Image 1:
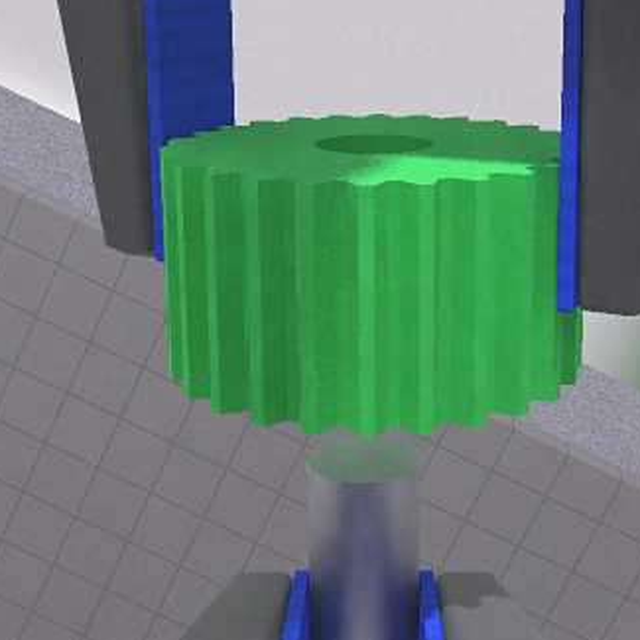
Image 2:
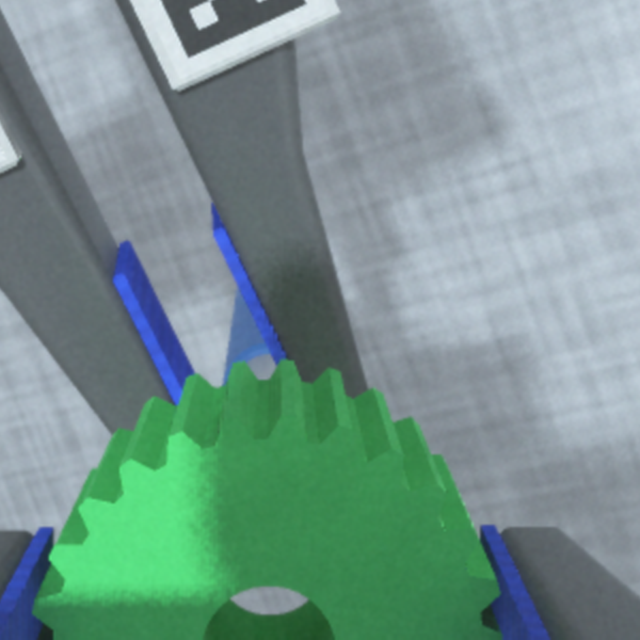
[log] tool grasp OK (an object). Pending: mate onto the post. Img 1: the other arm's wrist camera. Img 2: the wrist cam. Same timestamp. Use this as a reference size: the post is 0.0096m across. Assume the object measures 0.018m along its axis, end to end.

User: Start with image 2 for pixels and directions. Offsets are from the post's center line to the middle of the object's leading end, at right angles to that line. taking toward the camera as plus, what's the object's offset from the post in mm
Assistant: -2.2 mm
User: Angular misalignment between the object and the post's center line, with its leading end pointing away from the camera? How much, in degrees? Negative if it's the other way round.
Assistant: +1.2
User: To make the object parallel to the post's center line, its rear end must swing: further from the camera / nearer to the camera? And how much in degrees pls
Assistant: further, 1.2°
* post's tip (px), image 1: (363, 459)
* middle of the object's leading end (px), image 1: (374, 354)
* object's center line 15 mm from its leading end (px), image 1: (373, 183)
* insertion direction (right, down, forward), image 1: [0.00, 0.99, 0.17]
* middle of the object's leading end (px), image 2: (270, 558)
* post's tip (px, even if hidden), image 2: (271, 499)
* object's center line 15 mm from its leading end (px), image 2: (269, 633)
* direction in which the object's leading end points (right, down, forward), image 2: [-0.01, -0.02, 1.00]
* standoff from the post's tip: 8.7 mm
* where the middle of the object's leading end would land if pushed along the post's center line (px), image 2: (270, 521)
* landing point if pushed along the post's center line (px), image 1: (374, 450)
